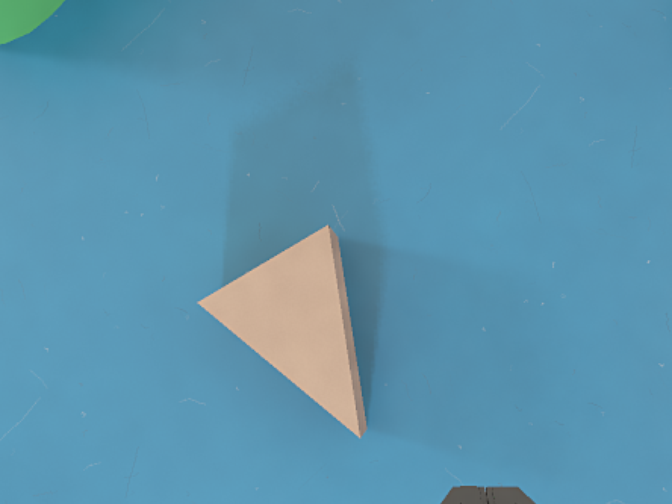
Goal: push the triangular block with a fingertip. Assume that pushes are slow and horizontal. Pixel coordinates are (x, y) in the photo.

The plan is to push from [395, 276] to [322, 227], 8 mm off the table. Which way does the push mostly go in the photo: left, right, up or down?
left

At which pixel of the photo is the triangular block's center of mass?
[301, 321]

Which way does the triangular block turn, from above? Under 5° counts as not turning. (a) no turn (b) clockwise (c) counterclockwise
c
